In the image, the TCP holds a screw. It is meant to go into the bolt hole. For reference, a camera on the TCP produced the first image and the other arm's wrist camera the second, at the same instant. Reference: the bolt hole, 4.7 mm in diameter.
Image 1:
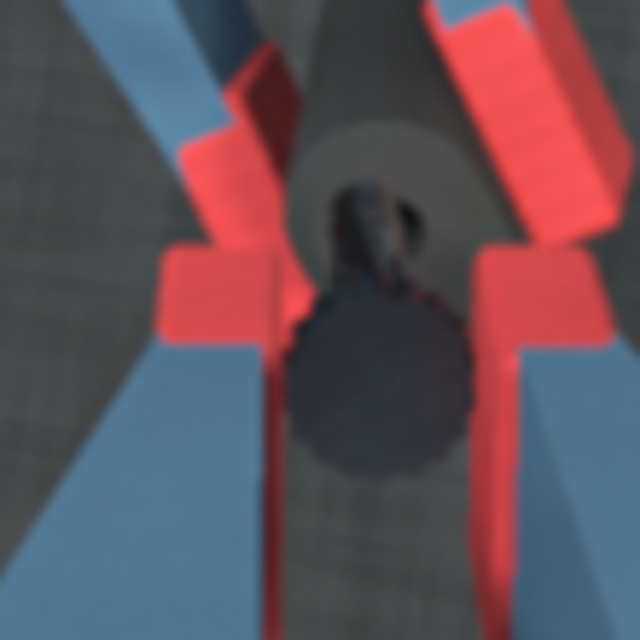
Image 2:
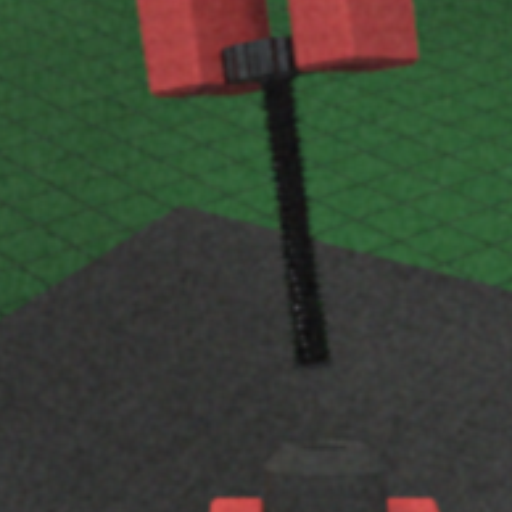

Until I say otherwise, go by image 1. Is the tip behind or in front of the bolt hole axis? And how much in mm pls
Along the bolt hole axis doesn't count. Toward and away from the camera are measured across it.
in front, 4.6 mm

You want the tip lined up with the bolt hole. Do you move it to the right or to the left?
right

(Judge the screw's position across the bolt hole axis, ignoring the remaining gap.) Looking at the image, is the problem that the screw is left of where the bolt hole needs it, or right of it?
It's left of it.

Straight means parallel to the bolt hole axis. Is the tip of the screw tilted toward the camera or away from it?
away

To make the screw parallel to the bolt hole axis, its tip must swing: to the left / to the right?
right

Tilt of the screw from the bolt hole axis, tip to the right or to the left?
left
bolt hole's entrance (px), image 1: (387, 232)
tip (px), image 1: (363, 212)
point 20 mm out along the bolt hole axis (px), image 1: (368, 381)
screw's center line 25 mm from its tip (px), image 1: (377, 356)
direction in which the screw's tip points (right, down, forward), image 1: [0.01, -0.32, 0.95]
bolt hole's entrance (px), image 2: (324, 447)
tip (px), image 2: (313, 366)
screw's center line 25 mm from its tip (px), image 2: (278, 96)
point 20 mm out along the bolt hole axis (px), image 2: (324, 242)
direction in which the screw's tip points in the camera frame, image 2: [0.13, 0.96, 0.24]
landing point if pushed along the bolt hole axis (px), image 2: (313, 452)
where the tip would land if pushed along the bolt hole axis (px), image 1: (371, 157)

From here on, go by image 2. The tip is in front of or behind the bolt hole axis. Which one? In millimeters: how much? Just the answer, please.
in front, 4.7 mm

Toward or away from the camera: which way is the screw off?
Toward the camera
